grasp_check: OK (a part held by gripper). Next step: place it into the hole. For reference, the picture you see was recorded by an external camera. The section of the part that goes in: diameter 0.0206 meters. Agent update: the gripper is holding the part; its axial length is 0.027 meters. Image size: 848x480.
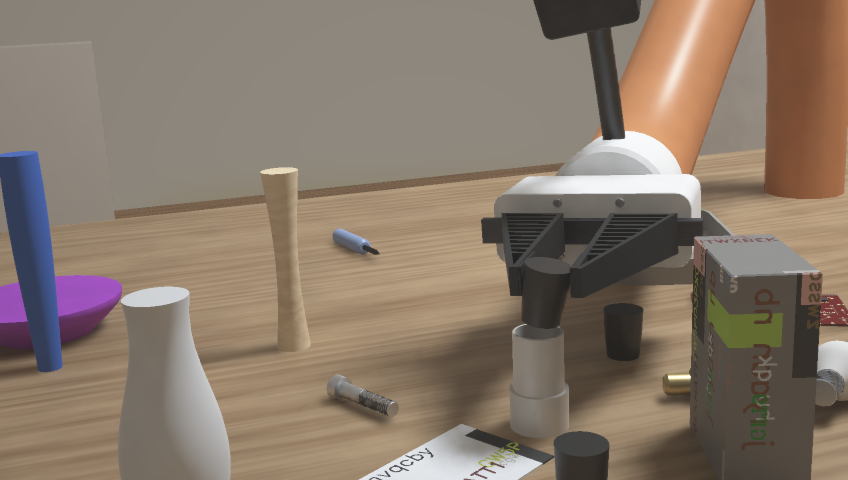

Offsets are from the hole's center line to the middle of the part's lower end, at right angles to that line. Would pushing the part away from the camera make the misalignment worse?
No
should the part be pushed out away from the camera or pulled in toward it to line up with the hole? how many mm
pushed out away from the camera, 3.4 mm
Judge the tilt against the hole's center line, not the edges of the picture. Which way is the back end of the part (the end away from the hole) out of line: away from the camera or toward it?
Toward it
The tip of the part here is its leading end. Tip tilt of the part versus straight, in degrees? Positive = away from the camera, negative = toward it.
+3°
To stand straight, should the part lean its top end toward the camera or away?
away
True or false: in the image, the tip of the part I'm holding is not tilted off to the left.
False
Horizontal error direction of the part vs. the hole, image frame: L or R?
R
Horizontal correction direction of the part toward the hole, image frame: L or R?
L
